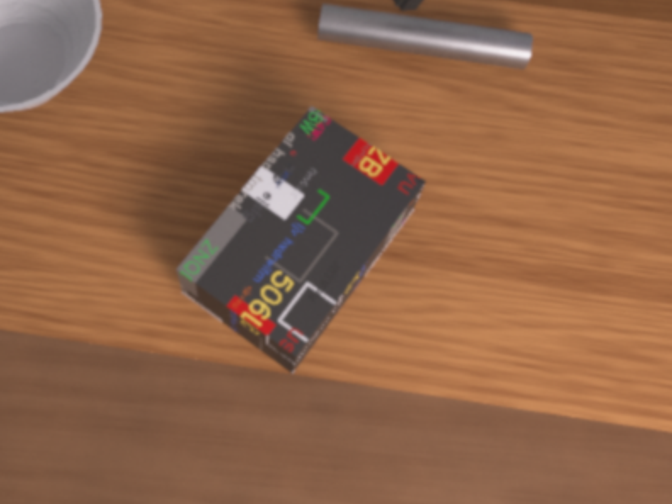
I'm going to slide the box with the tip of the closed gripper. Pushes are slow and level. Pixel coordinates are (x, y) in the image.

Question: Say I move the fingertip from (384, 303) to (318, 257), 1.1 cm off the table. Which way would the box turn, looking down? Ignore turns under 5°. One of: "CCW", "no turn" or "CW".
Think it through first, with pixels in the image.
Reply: In the image, it goes mostly left.
The center of mass is at (302, 238). Projected to the push's height, it's at (301, 244).
The push's line passes through the center of mass.
Pushing left, through the center of mass, slides it with almost no turn.
Answer: no turn
